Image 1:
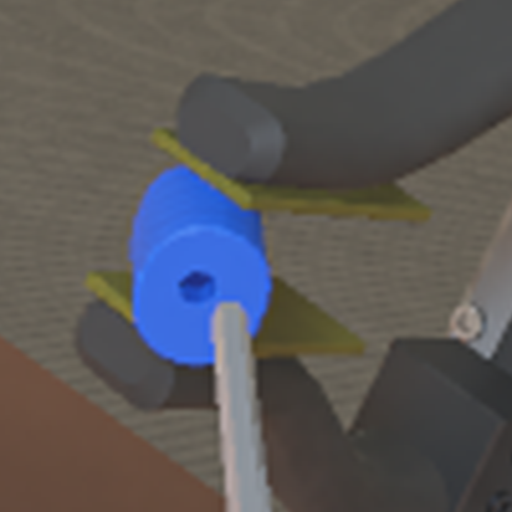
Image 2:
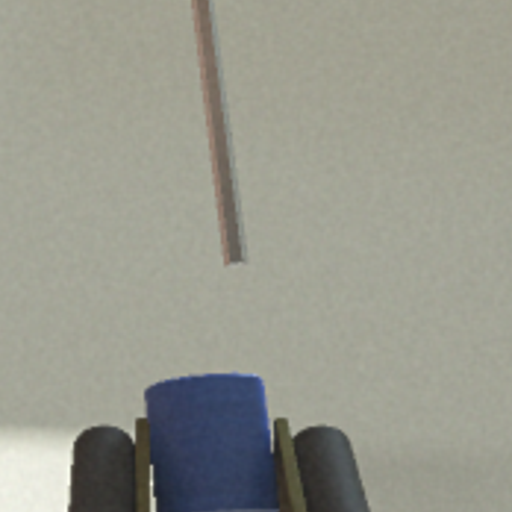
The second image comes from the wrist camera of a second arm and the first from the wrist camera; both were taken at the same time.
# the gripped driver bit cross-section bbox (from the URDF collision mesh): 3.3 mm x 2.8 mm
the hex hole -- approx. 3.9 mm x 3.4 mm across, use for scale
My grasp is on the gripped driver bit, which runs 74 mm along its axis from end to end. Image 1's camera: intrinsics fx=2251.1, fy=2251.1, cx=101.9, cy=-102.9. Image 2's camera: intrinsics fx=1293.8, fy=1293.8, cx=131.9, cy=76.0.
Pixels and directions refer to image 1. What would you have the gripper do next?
Twist the gripped driver bit 18.8° clockwise, as seen from its rear end. Shift the gripped driver bit 3 mm left and 5 mm to the far side. Then guide it straight in.
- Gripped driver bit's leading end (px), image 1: (229, 316)
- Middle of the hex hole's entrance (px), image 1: (198, 289)
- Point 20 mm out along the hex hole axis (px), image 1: (205, 389)
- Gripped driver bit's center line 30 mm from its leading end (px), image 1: (247, 492)
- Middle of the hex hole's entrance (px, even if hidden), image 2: (209, 385)
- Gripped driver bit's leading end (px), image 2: (236, 265)
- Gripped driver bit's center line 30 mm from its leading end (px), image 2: (210, 62)
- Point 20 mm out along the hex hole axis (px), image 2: (191, 235)
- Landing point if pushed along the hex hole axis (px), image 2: (251, 381)
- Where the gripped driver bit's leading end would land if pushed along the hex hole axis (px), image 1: (222, 243)
